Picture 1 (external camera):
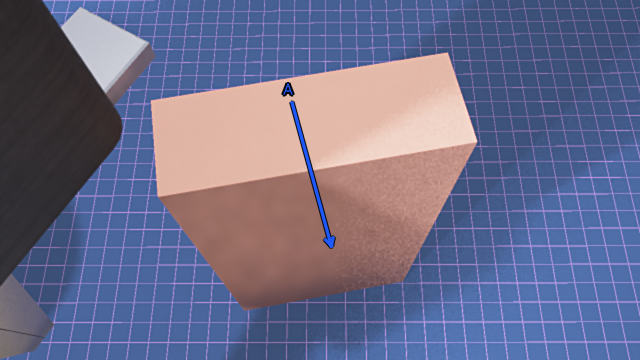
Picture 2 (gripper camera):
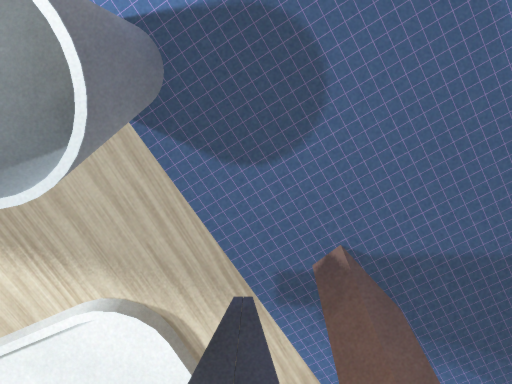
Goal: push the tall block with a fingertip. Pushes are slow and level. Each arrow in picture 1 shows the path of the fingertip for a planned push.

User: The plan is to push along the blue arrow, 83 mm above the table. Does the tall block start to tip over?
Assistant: Yes

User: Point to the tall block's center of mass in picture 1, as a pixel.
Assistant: (316, 219)
